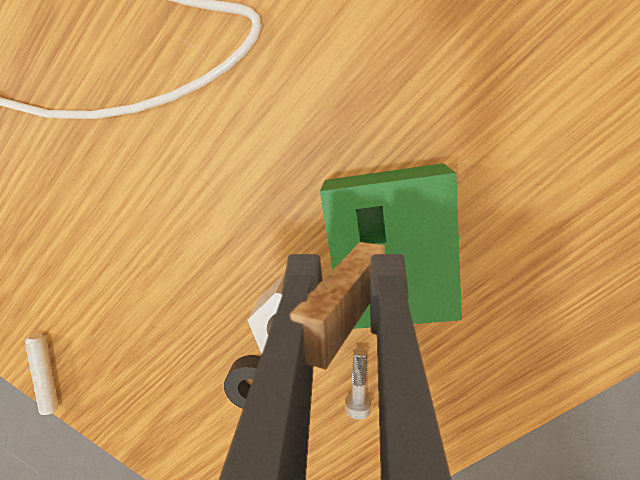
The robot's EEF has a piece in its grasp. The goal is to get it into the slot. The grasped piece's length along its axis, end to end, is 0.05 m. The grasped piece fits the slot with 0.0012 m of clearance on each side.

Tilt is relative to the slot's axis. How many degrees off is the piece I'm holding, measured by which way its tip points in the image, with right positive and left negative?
20.2°
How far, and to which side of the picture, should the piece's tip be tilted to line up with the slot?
20.2° to the left
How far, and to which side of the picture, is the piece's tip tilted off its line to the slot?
20.2° to the right
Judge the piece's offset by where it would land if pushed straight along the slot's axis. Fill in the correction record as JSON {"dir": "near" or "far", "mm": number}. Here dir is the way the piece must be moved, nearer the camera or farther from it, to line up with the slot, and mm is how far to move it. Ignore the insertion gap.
{"dir": "near", "mm": 3.4}
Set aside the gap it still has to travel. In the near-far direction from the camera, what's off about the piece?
It's too far from the camera.
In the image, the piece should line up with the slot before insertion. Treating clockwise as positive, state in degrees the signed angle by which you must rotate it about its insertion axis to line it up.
-6.8°
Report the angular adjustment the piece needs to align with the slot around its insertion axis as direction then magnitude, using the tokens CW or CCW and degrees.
CCW 6.8
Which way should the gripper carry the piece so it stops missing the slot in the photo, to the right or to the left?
It should carry it to the right.
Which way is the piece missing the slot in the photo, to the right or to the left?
It's missing it to the left.
